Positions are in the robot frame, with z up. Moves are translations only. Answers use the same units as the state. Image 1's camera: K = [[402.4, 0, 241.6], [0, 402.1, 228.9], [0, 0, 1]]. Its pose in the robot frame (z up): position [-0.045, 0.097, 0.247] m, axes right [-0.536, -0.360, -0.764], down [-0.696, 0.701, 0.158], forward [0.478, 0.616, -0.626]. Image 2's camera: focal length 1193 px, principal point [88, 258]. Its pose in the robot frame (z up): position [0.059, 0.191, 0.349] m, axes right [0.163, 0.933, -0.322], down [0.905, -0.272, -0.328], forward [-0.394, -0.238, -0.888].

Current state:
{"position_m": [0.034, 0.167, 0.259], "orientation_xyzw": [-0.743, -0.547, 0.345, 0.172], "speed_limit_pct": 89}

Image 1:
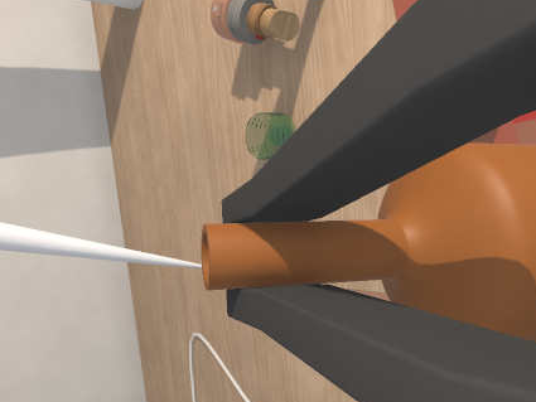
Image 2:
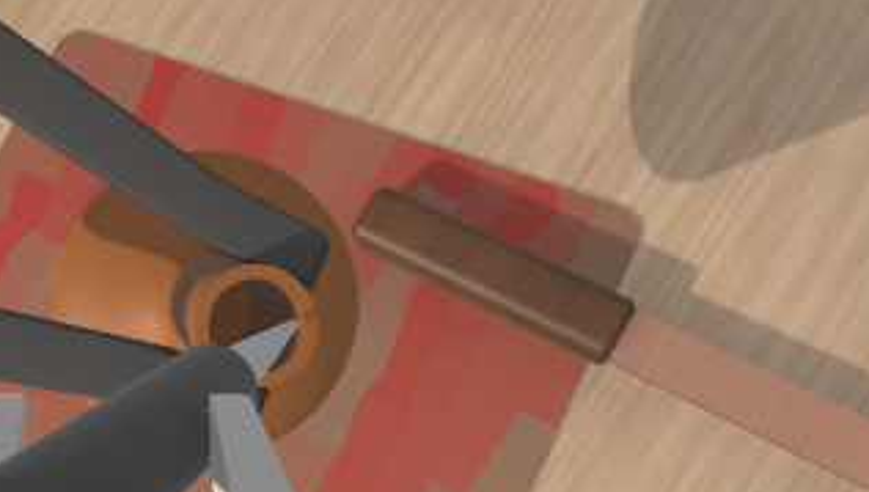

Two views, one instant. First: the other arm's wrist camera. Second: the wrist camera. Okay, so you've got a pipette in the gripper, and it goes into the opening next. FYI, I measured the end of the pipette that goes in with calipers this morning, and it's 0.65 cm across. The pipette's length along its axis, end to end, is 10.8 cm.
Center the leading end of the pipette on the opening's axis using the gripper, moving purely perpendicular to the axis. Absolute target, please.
[0.034, 0.162, 0.261]

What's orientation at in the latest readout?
[-0.743, -0.547, 0.345, 0.172]
